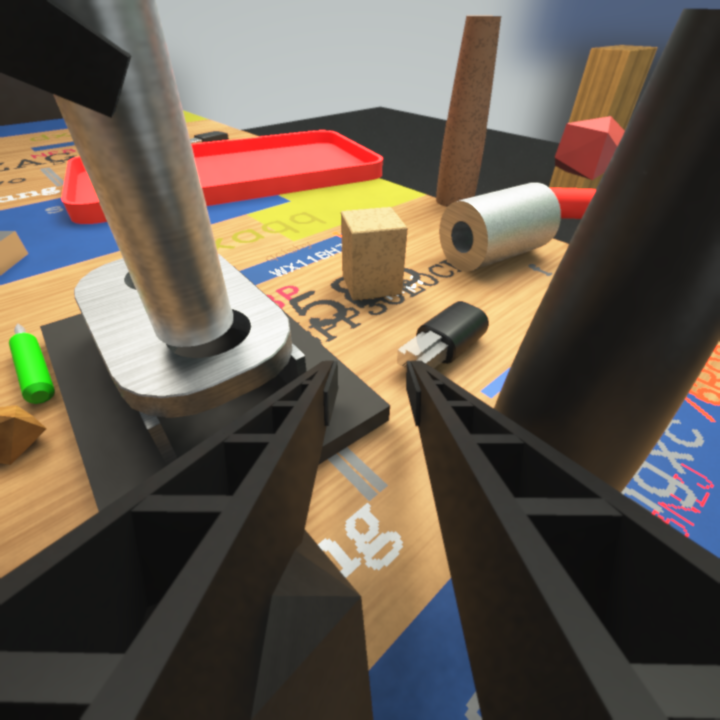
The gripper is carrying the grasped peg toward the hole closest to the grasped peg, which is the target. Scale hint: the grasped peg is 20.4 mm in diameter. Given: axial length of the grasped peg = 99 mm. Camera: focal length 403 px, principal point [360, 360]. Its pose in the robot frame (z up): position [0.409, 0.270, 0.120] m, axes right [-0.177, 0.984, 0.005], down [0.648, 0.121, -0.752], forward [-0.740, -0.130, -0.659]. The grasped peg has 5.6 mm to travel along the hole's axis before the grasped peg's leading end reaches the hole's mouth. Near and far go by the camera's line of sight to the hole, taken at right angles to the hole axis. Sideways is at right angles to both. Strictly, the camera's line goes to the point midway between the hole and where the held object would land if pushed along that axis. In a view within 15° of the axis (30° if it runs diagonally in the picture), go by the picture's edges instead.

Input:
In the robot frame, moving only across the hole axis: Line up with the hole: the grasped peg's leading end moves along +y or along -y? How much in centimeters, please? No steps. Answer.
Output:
0.1 cm +y

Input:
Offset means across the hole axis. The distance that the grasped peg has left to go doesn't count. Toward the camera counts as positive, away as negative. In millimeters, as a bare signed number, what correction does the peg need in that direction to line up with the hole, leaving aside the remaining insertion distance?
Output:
-2

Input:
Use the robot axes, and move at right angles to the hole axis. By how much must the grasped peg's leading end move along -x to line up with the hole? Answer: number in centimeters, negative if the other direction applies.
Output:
0.4

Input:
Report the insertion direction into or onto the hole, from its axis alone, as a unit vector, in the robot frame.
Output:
[0.00, 0.00, -1.00]

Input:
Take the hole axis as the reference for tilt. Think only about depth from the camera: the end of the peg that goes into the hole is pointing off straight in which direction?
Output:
Away from the camera

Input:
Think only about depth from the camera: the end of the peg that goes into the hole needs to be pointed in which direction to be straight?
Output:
Toward the camera

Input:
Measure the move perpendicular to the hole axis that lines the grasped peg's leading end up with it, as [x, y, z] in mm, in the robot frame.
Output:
[-3.7, 0.9, 0.0]

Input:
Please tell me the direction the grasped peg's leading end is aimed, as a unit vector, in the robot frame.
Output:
[-0.03, -0.02, -1.00]

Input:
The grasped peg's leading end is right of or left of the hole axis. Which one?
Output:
Left

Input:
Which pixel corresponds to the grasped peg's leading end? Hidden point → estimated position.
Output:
[194, 322]

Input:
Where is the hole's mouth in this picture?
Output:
[209, 330]

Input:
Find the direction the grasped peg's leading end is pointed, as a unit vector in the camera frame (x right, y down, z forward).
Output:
[-0.02, 0.73, 0.68]

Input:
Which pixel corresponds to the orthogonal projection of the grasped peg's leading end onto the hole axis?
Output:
[204, 314]

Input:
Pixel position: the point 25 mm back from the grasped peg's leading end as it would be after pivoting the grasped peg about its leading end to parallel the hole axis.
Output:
[165, 233]

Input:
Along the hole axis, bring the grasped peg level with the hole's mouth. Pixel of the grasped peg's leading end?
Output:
[199, 338]
